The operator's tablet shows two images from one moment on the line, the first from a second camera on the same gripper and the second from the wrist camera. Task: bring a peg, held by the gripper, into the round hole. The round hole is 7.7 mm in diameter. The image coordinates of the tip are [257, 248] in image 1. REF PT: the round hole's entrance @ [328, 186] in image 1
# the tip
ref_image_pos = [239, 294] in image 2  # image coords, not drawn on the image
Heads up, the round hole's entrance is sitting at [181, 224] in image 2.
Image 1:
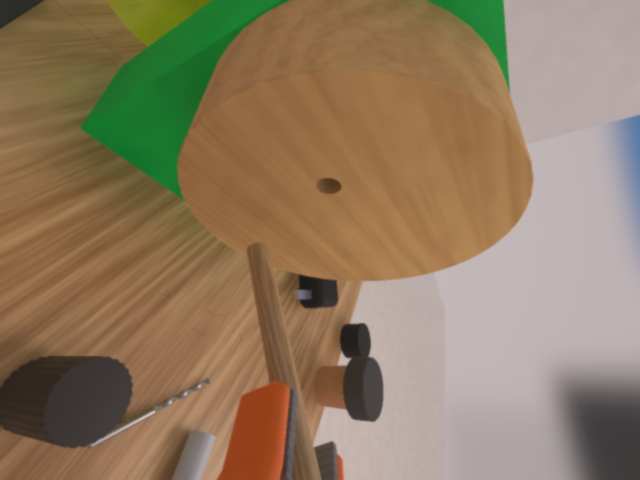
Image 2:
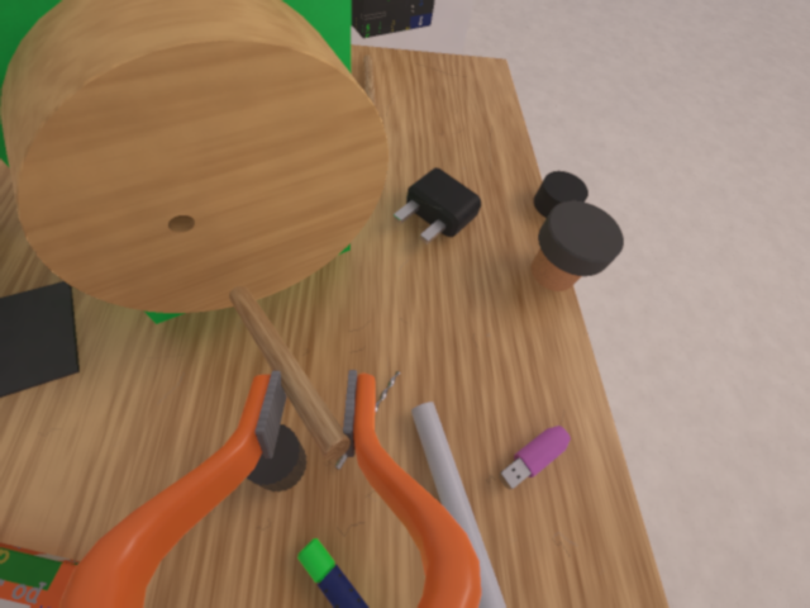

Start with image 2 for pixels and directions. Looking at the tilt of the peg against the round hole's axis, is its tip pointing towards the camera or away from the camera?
Away
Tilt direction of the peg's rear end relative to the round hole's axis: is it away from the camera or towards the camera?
Towards
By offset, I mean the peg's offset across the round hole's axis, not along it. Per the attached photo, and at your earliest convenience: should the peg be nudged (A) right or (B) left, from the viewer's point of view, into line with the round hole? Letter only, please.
B
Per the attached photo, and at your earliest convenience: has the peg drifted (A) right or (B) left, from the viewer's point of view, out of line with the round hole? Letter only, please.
A
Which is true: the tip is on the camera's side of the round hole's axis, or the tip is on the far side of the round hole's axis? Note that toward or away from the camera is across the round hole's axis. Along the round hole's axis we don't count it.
Far side
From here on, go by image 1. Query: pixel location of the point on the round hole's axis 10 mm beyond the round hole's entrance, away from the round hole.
[325, 214]
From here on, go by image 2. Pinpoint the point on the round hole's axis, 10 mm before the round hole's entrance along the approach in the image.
[191, 247]
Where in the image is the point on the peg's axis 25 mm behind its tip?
[263, 332]
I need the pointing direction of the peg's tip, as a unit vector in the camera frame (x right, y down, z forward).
[-0.58, -0.50, 0.64]
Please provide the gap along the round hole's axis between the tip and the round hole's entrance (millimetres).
12
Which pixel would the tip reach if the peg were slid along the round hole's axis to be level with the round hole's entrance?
[228, 269]
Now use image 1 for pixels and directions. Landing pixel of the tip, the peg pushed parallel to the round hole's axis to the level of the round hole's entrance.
[263, 217]
